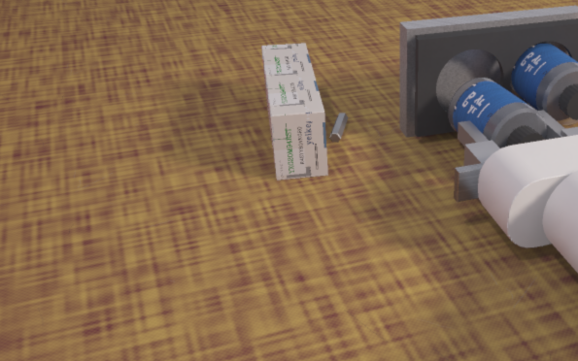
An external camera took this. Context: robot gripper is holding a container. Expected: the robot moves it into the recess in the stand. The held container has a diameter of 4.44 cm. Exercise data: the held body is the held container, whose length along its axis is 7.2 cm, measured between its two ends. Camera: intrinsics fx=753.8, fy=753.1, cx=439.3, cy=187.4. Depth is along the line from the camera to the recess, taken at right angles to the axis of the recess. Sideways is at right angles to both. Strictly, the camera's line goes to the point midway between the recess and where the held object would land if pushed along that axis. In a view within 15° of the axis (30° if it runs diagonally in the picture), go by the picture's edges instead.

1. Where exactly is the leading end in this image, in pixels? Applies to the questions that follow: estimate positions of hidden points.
(474, 106)
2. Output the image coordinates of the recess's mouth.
(470, 84)
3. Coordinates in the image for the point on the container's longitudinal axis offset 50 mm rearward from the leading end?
(512, 134)
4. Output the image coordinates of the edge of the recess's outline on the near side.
(447, 62)
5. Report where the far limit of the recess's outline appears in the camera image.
(491, 105)
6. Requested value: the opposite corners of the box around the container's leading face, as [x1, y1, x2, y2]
[449, 79, 498, 131]
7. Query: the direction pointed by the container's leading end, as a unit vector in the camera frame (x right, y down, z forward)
[-0.47, -0.46, 0.75]
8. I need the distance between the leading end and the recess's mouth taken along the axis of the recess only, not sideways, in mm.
10 mm
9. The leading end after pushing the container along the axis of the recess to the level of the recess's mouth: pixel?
(468, 100)
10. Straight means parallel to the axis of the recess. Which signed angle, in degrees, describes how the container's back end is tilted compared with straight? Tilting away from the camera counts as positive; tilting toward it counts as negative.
+4.7°
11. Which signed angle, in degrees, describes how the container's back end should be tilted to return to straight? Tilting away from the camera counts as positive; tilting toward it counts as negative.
-4.7°
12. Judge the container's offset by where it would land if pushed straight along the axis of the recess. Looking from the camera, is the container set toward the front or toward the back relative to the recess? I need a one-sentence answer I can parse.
It is set toward the back.
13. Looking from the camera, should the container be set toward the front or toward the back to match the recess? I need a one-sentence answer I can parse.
It should be set toward the front.
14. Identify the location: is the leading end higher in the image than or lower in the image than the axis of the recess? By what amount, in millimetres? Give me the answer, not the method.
lower, 9 mm
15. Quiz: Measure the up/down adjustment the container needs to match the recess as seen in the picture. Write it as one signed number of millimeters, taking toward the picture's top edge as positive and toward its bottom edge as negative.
+9 mm
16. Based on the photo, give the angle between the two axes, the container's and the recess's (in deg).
6.8°
